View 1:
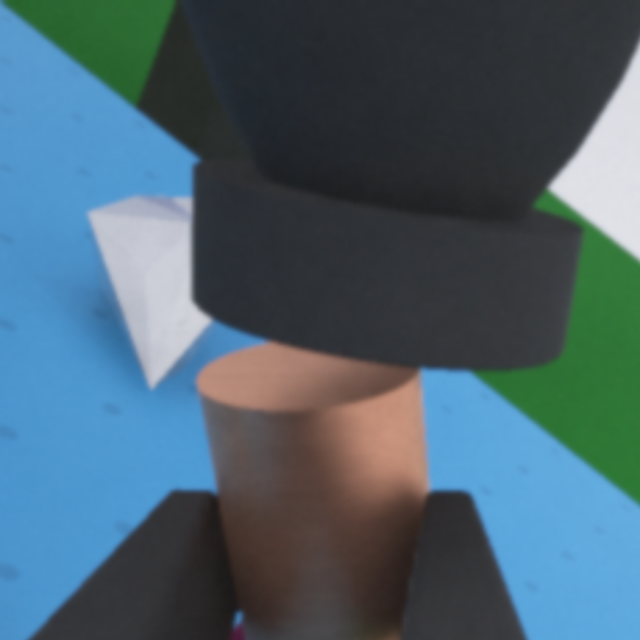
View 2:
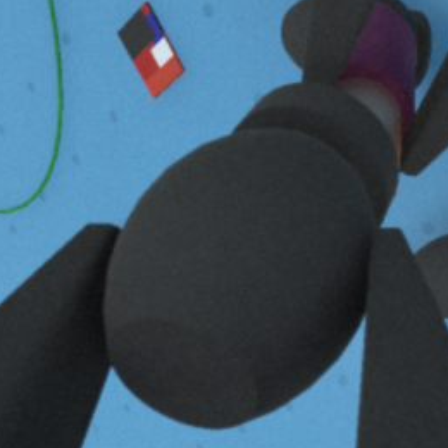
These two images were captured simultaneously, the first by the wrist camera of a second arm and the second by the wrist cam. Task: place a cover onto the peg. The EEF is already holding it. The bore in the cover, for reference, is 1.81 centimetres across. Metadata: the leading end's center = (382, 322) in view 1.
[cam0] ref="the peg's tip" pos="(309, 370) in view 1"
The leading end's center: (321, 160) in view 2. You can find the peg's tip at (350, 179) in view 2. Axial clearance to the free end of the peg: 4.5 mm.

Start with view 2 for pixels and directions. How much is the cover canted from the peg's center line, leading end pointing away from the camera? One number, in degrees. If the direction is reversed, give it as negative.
-4
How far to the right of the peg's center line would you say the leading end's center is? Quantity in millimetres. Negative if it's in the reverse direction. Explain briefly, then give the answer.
Leading end at (321, 160), peg at (350, 179)
Gap along the axis ≈ 4.5 mm
Pushed straight on, it lands at (324, 147)
Its miss has a component of 31.5 px to the left
Scale that way ≈ 5.96 px/mm
Offset = 31.5 / 5.96 = 5.3 mm
So: -5.3
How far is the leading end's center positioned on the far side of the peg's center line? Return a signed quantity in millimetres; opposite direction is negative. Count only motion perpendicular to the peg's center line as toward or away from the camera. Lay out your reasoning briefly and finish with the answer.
View 2: leading end at (321, 160), peg at (350, 179)
View 1: leading end at (382, 322), peg at (309, 370)
Let g be the gap along the axis, d the offset away from view 2's camera, and s the offset to the right in view 2
s ≈ -5.3 mm
In view 2 it looks -2.1 mm out along the axis: 0.5 g + 0.87 d + 0.04 s = -2.1
In view 1 it looks 2.9 mm out along the axis: 0.95 g + 0.31 d - 0.01 s = 2.9
Solving: g = 4.6 mm, d = -4.8 mm
So: -4.8
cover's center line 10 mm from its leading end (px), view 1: (396, 171)
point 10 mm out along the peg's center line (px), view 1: (291, 232)
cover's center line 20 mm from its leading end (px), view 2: (278, 229)
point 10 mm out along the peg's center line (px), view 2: (345, 210)
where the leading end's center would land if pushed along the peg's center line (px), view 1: (388, 384)
